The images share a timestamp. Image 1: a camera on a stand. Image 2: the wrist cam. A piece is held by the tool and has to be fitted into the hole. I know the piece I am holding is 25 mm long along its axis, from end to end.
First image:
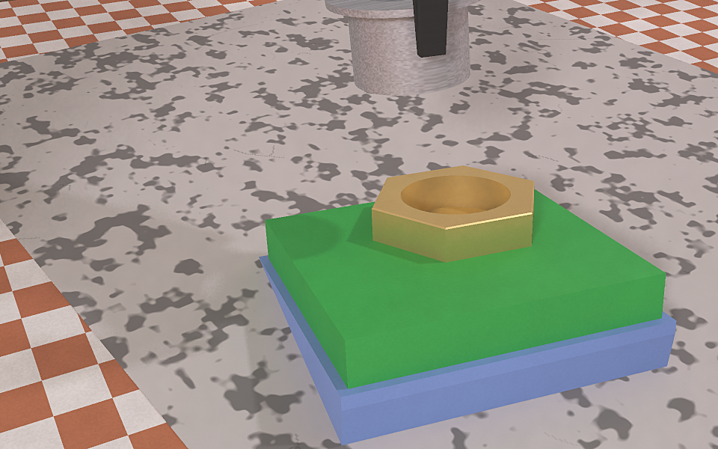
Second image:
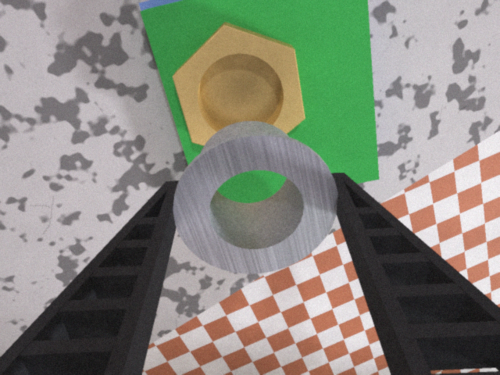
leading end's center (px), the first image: (412, 76)
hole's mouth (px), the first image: (455, 193)
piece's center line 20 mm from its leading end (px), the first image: (407, 7)
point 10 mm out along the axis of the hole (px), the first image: (455, 163)
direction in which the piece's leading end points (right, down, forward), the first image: [0.09, 0.89, 0.44]
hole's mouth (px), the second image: (240, 98)
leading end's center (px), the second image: (249, 169)
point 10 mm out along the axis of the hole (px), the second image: (240, 105)
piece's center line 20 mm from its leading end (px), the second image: (255, 202)
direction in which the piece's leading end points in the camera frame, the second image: [-0.08, -0.53, 0.85]
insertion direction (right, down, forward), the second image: [-0.02, -0.48, 0.88]
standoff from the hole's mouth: 38.2 mm
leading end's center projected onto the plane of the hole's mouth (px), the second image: (247, 130)
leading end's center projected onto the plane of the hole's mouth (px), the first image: (415, 200)

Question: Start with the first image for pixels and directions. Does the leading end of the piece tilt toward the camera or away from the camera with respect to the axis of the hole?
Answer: away

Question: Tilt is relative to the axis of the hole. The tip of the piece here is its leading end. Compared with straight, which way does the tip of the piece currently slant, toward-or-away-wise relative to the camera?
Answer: Away from the camera

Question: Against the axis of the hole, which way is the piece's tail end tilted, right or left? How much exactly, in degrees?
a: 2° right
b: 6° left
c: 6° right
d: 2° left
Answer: d

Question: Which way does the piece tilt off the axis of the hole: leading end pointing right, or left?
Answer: right

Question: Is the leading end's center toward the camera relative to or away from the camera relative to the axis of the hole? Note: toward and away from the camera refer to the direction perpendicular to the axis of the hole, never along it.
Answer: toward

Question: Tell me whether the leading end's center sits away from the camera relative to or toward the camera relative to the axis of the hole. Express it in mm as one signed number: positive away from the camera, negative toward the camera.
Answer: -4.9

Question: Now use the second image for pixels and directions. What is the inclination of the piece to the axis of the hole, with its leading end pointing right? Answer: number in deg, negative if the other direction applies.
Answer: -3

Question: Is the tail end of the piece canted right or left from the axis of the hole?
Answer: right
